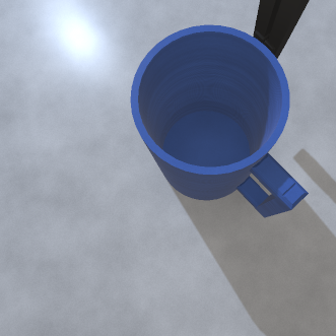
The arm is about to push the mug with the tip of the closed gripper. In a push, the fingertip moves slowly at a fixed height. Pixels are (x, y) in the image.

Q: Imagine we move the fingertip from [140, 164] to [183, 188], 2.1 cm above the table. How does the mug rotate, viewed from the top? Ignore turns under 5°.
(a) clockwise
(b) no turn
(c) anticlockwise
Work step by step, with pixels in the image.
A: In the image, it goes mostly right.
The center of mass is at [214, 142]. Projected to the push's height, it's at [212, 151].
The push's line passes below the center of mass.
Pushing right, below the center of mass, turns it counterclockwise.
Answer: c
